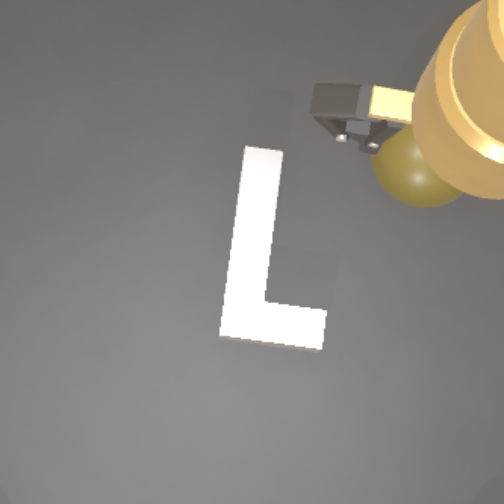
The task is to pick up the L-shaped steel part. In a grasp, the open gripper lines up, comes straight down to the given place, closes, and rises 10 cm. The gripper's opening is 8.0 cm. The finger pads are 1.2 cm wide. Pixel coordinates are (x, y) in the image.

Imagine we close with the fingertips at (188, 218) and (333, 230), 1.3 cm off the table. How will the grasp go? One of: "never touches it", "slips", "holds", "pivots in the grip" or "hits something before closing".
holds
